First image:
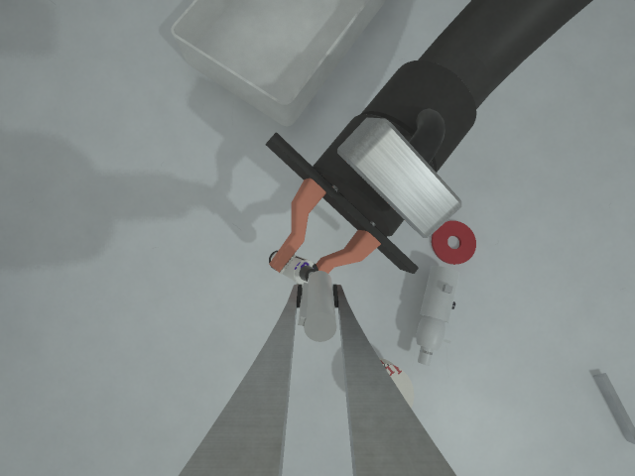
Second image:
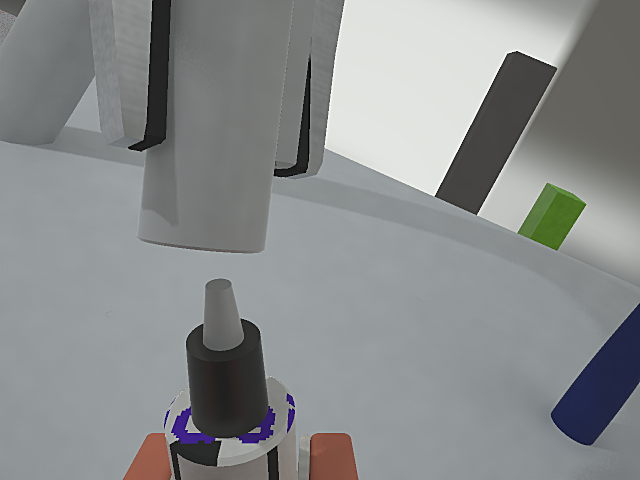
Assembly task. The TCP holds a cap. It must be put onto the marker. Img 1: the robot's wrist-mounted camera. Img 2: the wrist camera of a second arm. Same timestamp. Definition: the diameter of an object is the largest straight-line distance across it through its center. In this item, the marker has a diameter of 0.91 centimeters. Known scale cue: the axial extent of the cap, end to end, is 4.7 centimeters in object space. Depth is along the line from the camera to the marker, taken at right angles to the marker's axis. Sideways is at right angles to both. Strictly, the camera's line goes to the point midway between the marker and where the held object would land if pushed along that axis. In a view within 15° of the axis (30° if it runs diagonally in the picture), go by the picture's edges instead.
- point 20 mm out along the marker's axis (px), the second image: (199, 90)
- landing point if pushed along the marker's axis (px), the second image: (206, 280)
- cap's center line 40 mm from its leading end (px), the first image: (320, 319)
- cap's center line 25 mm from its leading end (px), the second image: (229, 5)
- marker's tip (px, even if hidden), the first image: (316, 277)
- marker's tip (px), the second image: (218, 284)
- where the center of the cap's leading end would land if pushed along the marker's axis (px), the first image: (317, 280)
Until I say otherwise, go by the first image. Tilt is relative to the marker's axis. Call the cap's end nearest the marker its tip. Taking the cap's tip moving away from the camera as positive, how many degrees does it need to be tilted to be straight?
-12°
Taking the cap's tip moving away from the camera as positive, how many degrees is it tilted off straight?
12°
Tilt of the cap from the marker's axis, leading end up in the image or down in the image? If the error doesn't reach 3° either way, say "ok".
up
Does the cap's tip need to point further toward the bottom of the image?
Yes
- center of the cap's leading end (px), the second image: (202, 245)
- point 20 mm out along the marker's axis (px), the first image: (330, 284)
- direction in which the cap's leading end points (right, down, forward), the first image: [0.00, -0.26, 0.97]
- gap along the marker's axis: 4.2 mm
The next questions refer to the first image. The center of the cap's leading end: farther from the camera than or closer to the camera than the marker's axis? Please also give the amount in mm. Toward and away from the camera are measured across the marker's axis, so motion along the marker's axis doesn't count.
farther, 1.3 mm
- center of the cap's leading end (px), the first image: (319, 282)
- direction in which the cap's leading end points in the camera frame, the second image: [-0.12, 0.99, 0.02]
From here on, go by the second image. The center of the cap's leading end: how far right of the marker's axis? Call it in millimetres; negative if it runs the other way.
-1.2
